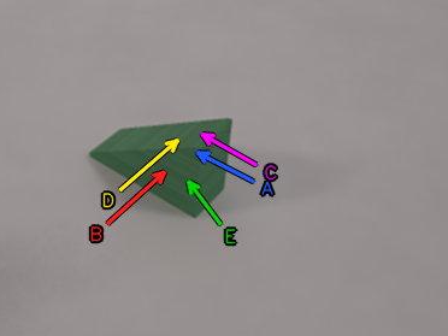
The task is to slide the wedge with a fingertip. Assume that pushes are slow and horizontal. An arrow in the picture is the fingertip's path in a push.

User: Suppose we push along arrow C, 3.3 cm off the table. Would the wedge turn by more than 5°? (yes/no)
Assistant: yes

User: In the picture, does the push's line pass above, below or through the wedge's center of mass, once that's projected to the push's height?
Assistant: Above it

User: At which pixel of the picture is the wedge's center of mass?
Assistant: (170, 158)

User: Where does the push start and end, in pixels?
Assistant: From (255, 164) to (203, 134)
